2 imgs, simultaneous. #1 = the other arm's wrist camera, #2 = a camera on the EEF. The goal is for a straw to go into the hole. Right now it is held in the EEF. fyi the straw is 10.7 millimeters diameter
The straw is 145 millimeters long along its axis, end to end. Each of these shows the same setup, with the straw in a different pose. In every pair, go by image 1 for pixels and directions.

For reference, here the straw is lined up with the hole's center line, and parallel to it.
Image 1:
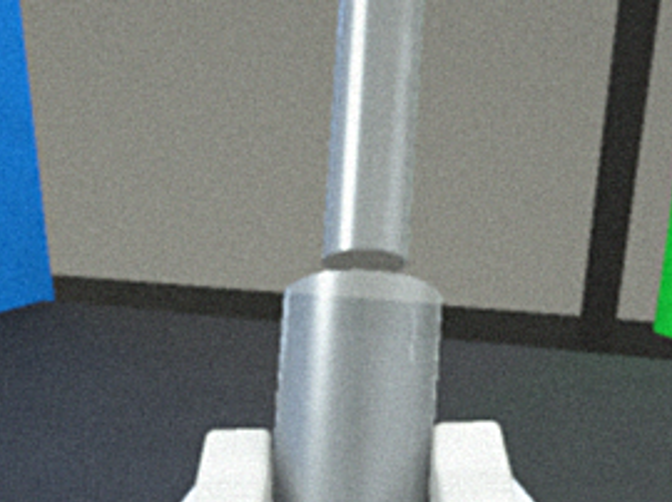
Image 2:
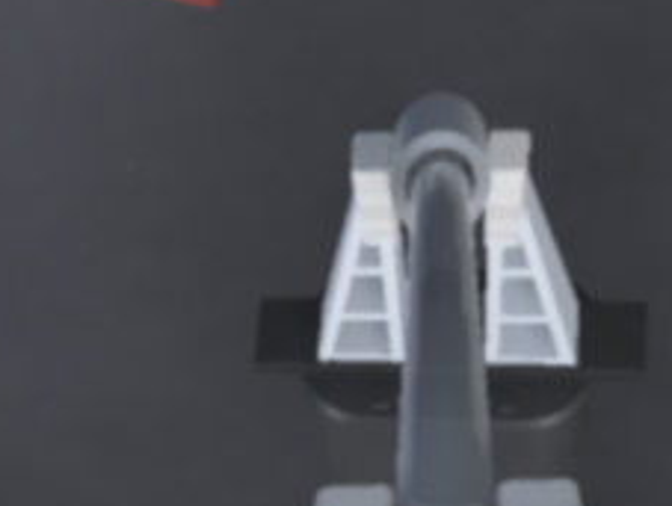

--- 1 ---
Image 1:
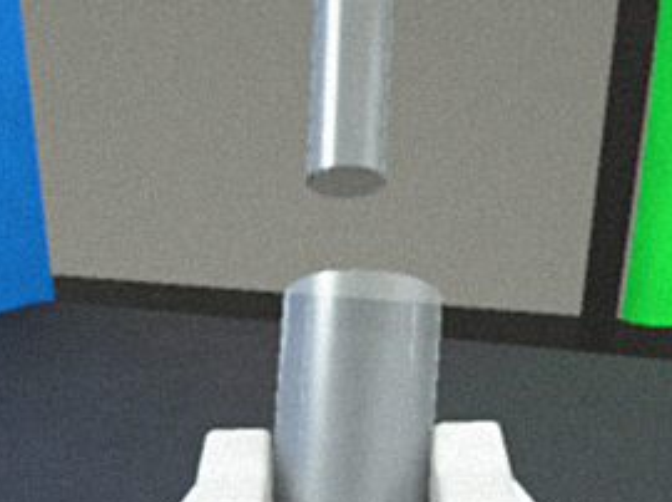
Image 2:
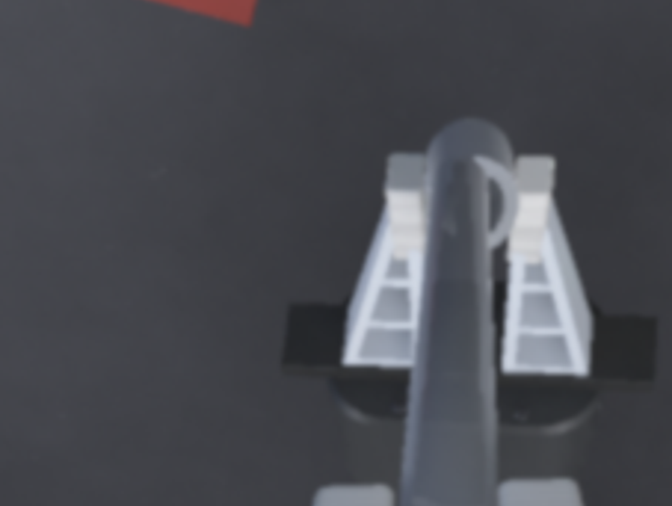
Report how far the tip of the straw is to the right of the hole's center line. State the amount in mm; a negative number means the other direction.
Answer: -3.1
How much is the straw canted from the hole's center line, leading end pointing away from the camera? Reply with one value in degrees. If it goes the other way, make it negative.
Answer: 0

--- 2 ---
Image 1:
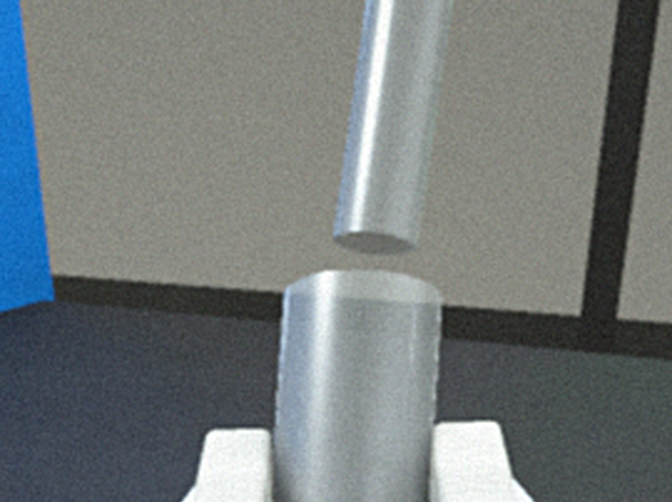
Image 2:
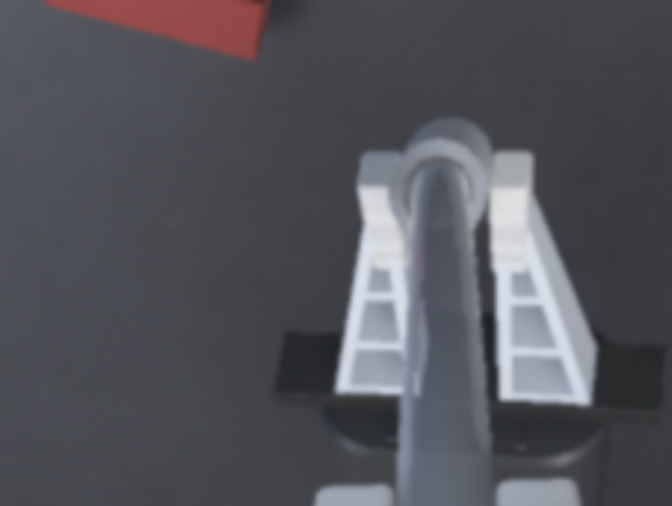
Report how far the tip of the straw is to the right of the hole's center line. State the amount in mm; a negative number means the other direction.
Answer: 1.1
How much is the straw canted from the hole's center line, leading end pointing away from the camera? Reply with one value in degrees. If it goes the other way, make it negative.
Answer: 6

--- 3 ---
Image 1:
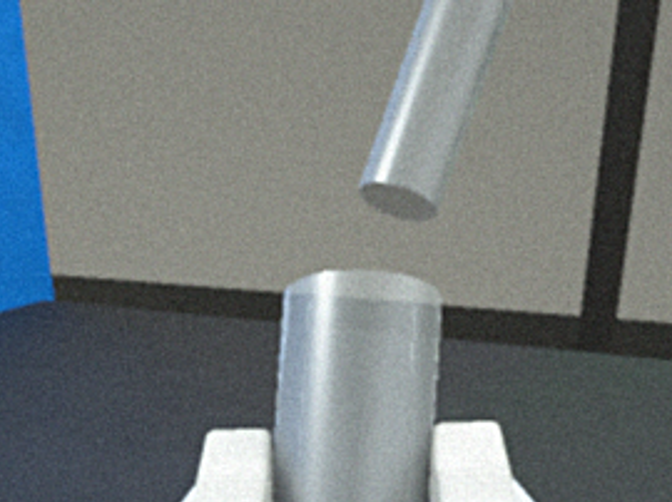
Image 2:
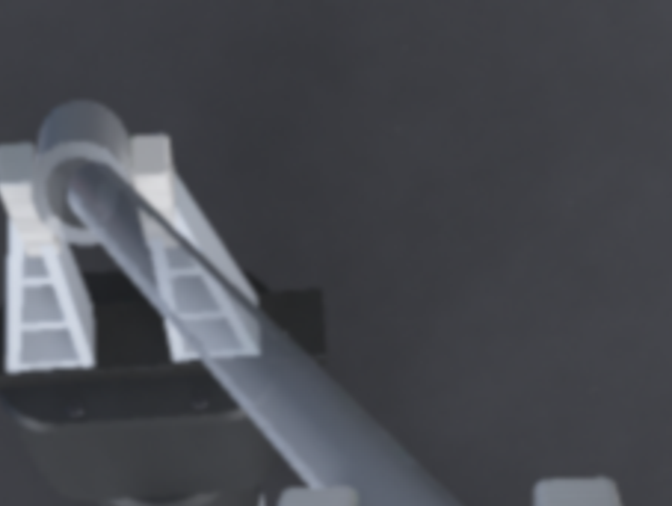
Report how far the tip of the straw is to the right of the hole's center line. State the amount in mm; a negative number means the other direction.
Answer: 3.7
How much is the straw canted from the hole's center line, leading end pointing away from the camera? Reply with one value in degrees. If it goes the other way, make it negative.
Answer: 1

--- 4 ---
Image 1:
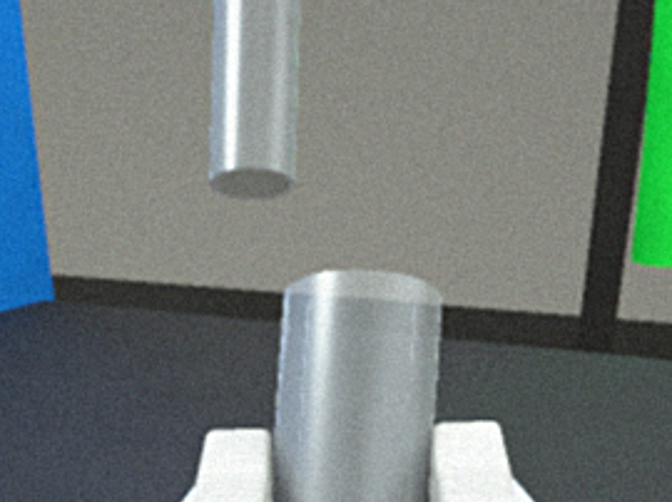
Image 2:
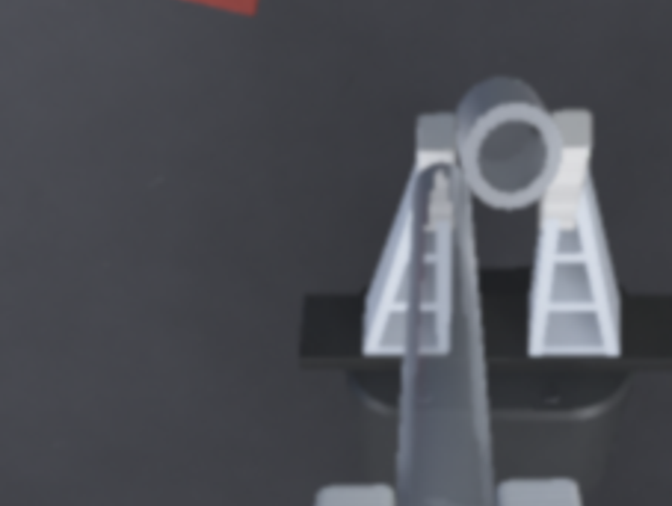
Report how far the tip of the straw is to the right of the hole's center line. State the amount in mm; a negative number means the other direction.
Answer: -14.7
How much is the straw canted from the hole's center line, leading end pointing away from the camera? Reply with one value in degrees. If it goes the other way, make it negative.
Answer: 3

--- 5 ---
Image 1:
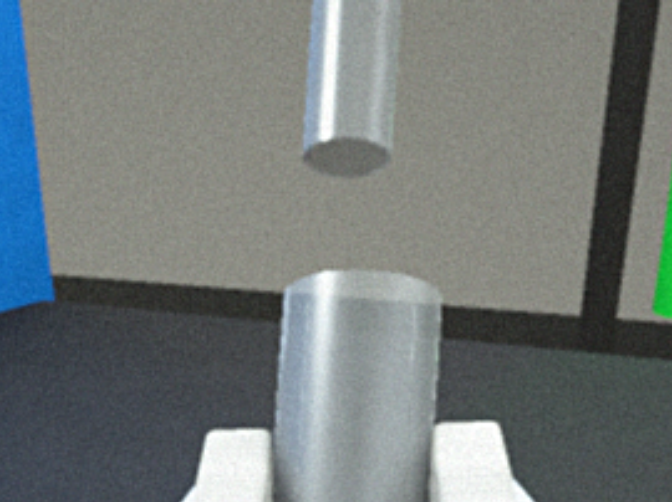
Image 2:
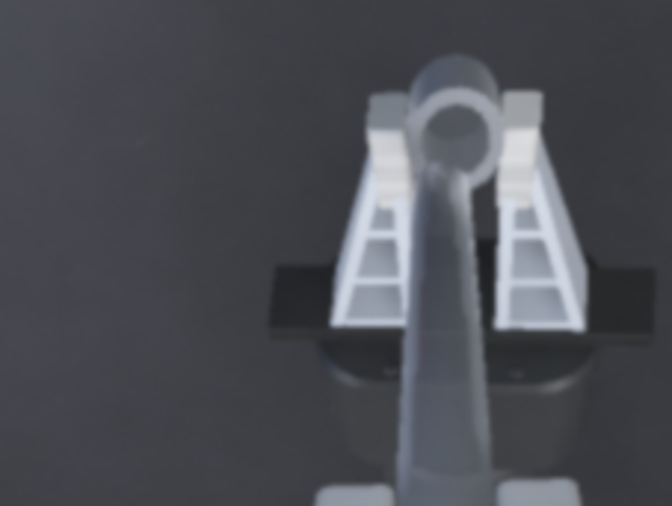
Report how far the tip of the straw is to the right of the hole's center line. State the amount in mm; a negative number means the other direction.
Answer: -3.1
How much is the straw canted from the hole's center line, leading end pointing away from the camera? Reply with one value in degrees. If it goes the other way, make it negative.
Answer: 0
